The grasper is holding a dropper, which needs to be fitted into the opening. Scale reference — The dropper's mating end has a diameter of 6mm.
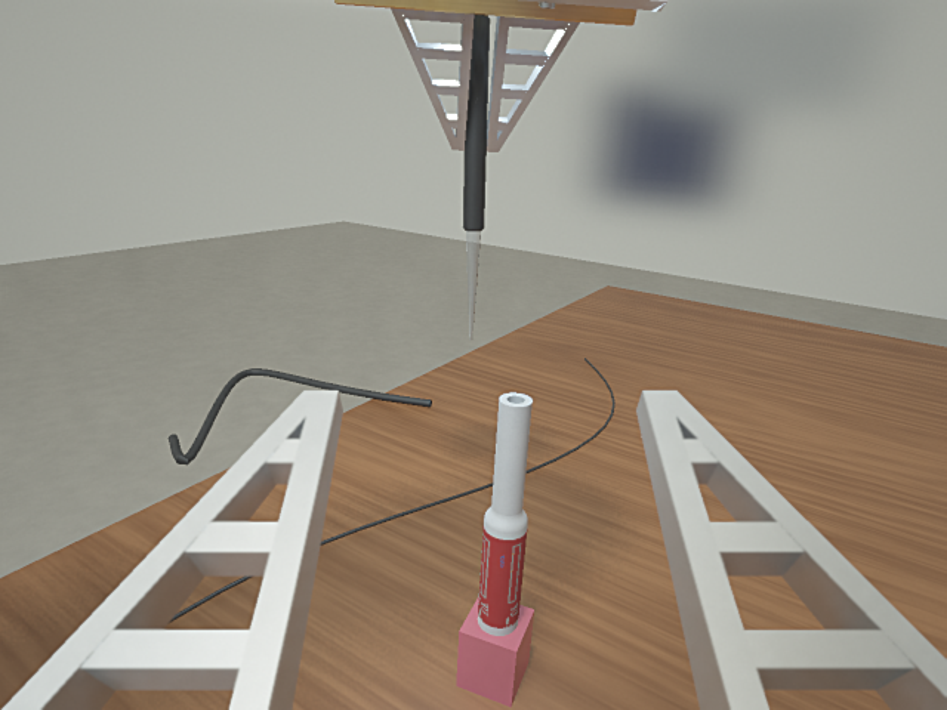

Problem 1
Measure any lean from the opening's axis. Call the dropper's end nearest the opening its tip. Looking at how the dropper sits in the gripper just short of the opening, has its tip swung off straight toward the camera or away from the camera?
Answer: Its tip has swung 3.5° toward the camera.
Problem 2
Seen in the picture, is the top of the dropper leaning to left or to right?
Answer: left
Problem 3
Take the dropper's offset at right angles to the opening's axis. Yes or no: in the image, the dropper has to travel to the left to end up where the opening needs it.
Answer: No
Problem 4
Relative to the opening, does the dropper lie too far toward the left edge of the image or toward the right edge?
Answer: It lies too far toward the left edge.
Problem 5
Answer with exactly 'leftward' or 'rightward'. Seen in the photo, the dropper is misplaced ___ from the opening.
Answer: leftward
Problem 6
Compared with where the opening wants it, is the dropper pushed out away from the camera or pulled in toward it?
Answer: Pushed out
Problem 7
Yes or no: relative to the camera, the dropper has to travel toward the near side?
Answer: Yes
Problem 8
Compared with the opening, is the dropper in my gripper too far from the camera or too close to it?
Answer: It's too far from the camera.
